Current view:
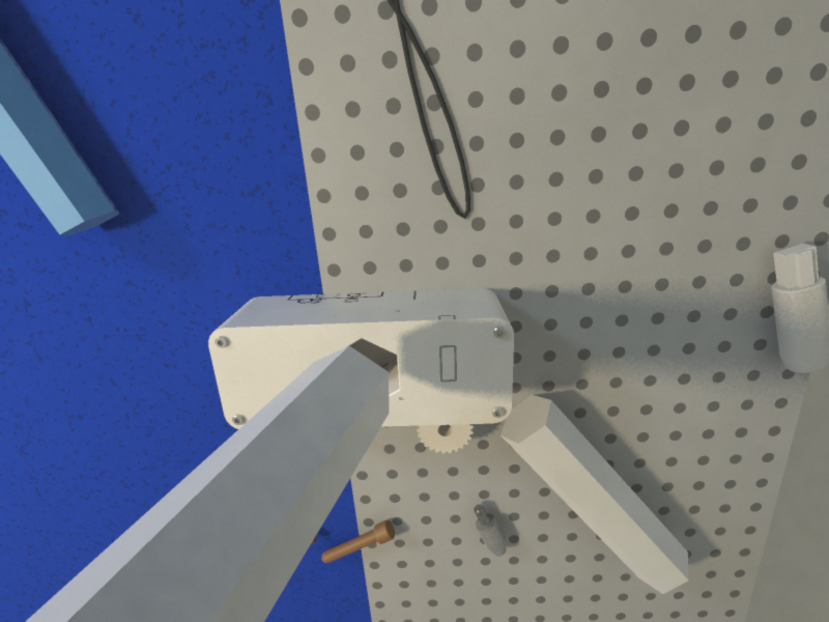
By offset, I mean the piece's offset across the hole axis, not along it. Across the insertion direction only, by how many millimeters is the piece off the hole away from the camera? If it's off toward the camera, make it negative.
-9.5 mm

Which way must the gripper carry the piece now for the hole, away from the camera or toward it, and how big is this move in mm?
Away from the camera, 9.5 mm.

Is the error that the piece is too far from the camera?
No

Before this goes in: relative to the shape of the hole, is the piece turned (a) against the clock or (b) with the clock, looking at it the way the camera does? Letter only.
b

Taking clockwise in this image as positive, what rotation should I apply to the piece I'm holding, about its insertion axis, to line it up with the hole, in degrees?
-3°

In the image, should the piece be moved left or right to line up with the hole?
Right

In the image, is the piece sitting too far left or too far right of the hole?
Left

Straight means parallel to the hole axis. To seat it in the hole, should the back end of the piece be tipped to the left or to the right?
right

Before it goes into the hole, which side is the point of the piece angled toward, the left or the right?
It's angled toward the right.

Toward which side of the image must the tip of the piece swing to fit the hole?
Left
